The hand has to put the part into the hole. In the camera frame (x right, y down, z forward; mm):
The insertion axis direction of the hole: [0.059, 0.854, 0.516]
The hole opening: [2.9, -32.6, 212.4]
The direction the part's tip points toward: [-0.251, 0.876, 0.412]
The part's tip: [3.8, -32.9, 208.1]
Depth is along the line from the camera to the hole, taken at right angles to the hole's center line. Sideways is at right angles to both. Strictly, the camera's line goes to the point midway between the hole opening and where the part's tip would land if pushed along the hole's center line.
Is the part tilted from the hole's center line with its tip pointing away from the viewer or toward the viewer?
toward
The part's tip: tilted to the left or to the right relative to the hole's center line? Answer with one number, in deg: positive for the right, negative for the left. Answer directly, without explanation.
-18.0
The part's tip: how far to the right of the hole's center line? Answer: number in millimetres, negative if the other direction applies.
1
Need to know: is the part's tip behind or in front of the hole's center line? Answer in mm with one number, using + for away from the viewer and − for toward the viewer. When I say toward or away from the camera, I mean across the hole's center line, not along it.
-3
